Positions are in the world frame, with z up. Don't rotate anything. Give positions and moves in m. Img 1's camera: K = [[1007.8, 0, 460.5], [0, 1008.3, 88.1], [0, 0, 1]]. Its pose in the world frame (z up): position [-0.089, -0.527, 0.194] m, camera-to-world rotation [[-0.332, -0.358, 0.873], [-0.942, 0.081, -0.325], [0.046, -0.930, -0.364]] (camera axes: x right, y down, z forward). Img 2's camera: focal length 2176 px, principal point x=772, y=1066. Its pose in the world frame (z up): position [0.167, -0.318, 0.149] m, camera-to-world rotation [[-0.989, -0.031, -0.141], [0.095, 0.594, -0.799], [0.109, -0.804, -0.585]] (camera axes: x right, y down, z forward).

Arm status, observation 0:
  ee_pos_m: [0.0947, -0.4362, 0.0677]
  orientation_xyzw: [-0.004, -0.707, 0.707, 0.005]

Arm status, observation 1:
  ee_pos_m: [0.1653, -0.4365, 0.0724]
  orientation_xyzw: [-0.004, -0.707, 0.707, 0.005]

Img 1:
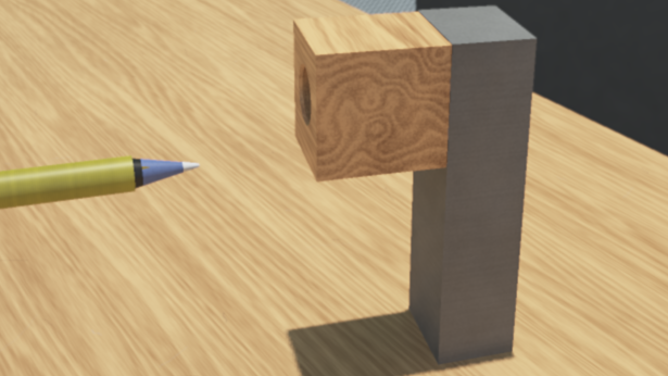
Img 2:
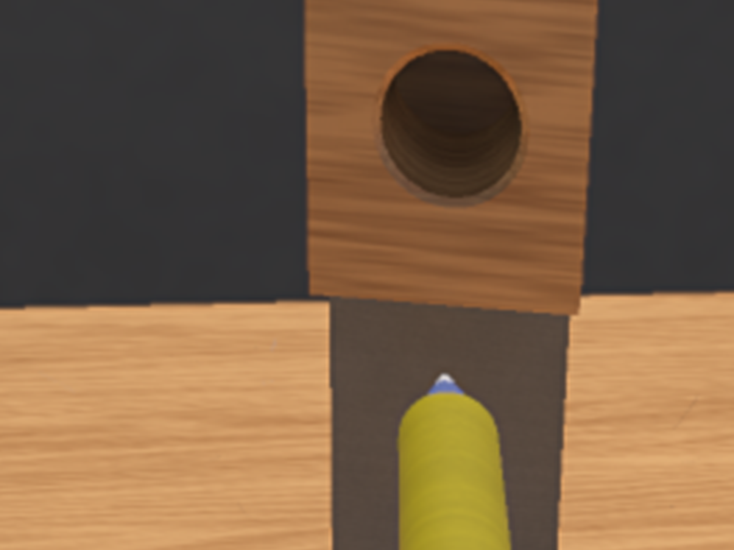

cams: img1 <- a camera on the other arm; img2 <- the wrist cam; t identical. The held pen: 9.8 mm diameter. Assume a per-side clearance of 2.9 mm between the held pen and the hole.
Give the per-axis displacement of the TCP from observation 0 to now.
[0.0706, -0.0003, 0.0047]
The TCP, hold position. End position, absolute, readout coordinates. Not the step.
[0.1653, -0.4365, 0.0724]
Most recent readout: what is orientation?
[-0.004, -0.707, 0.707, 0.005]
